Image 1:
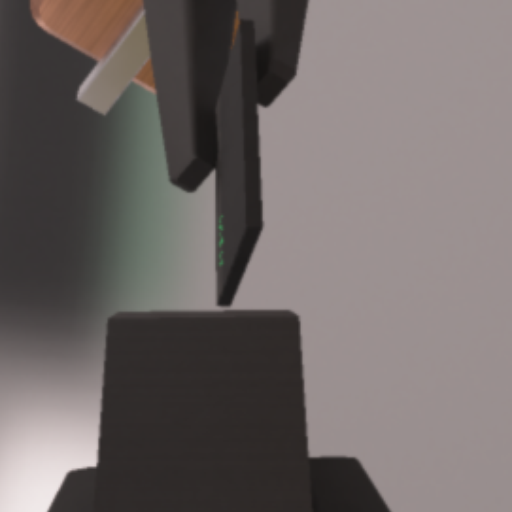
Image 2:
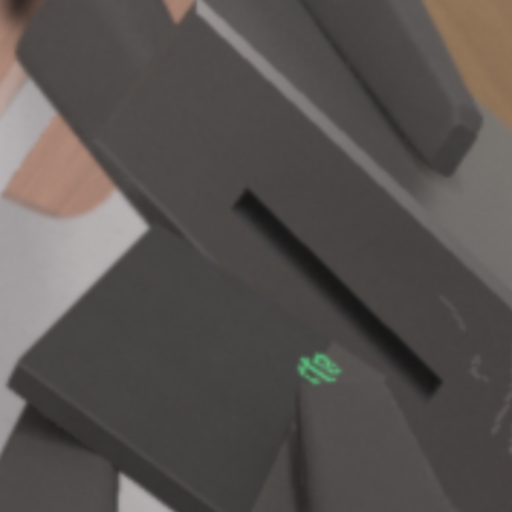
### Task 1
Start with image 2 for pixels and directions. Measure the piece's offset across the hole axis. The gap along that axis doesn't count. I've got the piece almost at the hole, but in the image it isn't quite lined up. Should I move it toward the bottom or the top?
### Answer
bottom
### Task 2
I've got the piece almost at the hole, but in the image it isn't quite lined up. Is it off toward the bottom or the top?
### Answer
top
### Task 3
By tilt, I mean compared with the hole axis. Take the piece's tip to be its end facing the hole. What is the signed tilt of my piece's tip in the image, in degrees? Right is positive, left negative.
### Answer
-2.4°
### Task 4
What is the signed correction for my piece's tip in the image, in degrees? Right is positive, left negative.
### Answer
2.4°
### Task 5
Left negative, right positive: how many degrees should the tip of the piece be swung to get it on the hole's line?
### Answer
2.4°
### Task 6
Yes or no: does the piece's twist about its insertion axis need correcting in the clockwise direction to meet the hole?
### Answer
Yes
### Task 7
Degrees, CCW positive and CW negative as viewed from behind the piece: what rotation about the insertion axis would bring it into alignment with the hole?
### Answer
-11.5°
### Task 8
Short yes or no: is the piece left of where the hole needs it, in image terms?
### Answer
Yes
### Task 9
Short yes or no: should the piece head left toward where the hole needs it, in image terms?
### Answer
No
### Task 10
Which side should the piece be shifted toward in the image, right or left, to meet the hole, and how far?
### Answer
Right, 3.6 mm
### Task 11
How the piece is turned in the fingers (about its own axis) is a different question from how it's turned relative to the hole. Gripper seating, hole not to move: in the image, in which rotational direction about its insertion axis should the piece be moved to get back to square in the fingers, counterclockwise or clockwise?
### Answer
Counterclockwise
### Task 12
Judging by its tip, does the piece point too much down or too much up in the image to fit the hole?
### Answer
up
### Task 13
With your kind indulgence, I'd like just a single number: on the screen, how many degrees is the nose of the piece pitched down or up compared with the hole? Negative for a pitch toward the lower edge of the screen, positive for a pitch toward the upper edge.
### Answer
+1.8°
